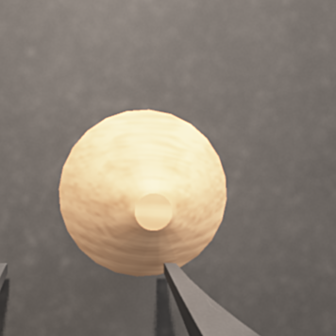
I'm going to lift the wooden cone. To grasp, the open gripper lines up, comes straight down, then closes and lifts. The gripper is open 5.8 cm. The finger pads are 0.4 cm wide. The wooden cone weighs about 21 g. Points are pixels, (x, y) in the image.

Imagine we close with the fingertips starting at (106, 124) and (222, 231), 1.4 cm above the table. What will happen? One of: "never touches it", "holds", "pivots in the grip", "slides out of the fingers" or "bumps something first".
slides out of the fingers
